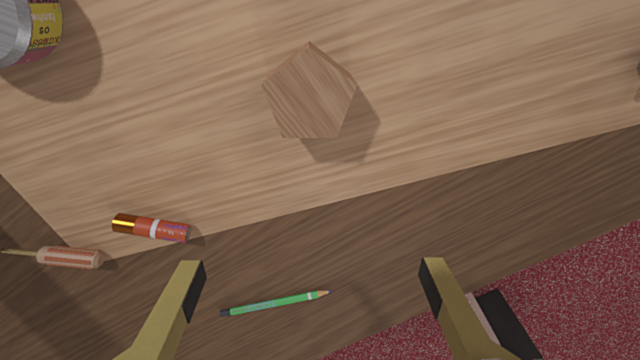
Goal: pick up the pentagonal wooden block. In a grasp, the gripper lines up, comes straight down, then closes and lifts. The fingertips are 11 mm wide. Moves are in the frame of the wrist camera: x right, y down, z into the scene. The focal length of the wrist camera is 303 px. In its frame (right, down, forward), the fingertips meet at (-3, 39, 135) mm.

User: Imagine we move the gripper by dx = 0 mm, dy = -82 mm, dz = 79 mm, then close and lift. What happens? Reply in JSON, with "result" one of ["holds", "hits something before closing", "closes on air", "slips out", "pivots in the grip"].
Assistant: {"result": "holds"}

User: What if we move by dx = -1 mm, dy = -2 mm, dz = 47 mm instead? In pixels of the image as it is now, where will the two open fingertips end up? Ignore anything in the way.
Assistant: (233, 243) and (392, 241)

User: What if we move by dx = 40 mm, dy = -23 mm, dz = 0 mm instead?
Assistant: (294, 217) and (508, 216)

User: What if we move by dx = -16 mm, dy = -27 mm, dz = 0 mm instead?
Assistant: (168, 208) and (383, 207)

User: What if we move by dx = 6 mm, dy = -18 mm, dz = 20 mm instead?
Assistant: (232, 222) and (419, 220)
